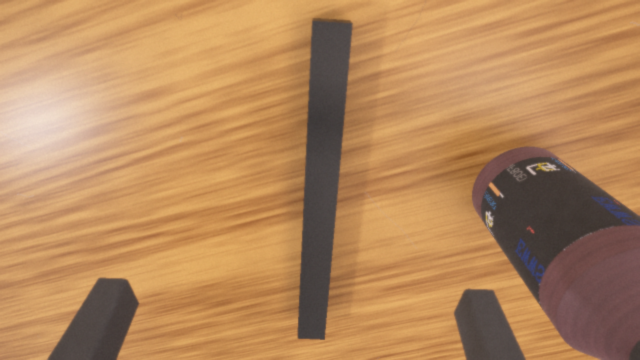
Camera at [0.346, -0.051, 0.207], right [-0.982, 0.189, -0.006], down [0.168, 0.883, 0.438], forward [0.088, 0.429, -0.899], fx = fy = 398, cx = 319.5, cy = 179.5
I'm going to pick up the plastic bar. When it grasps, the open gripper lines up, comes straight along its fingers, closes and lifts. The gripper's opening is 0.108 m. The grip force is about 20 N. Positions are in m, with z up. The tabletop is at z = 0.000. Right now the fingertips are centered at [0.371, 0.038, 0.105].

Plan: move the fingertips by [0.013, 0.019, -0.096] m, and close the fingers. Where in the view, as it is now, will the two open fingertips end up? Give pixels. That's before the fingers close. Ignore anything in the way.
[196, 204] and [384, 210]

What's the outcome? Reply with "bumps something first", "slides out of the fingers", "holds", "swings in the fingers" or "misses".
holds
